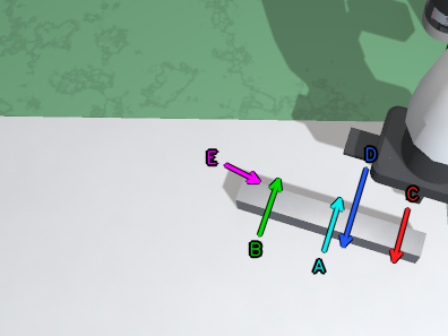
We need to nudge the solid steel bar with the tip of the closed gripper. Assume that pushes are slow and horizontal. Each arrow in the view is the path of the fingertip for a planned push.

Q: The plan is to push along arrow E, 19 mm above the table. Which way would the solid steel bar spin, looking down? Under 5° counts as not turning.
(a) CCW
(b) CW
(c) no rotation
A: c
